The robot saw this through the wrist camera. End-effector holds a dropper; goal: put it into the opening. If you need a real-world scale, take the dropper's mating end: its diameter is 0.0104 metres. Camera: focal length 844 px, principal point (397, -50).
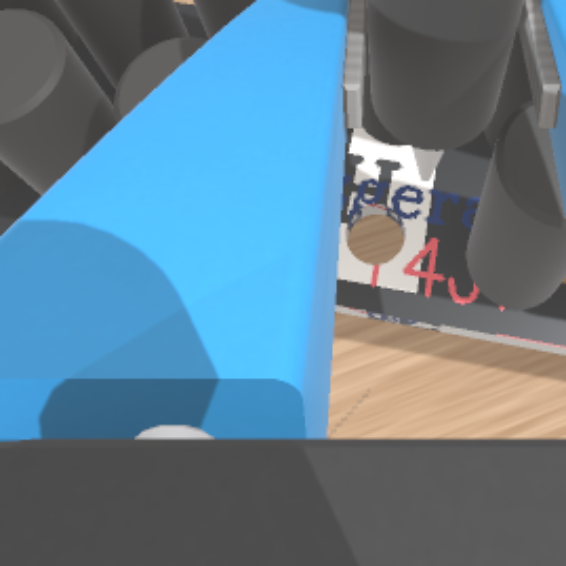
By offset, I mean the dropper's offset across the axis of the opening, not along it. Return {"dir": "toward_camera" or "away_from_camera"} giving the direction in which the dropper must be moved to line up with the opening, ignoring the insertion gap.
{"dir": "toward_camera"}
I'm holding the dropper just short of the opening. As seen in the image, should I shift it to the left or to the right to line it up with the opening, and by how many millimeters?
To the left, 9.2 mm
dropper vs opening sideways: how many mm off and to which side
9.2 mm, right
